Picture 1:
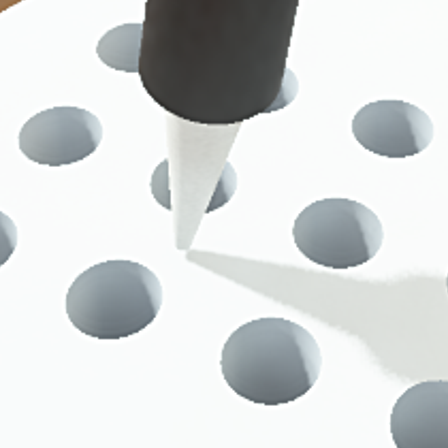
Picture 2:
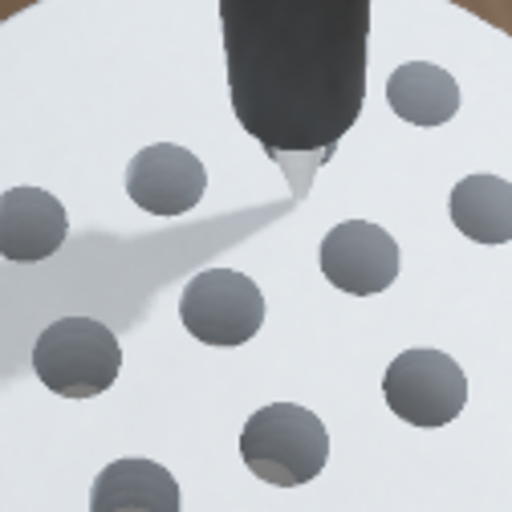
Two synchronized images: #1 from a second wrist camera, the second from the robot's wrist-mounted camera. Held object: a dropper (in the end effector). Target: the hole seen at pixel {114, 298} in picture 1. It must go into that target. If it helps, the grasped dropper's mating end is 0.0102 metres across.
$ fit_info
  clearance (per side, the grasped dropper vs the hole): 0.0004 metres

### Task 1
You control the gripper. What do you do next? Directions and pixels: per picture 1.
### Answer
Swing the dropper's rear end 7° left and 5° away from the camera, pivoting on its leading end. Shift the dropper 8.1 mm left and 5.6 mm toward the camera. Then push it straight in.
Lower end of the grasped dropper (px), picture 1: (182, 243)
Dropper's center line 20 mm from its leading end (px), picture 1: (201, 127)
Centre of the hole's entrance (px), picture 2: (298, 135)
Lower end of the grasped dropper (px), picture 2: (300, 195)
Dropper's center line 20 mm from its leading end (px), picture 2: (298, 126)
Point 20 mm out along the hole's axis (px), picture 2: (319, 57)
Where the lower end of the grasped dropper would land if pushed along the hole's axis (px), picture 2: (299, 200)
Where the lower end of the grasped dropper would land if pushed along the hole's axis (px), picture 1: (183, 252)
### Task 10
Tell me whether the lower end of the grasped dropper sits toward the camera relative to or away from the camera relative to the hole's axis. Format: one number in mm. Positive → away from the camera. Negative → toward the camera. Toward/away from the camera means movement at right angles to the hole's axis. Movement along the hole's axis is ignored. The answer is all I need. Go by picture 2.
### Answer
-9.6
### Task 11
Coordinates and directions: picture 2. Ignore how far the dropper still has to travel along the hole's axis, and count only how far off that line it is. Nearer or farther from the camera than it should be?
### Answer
nearer
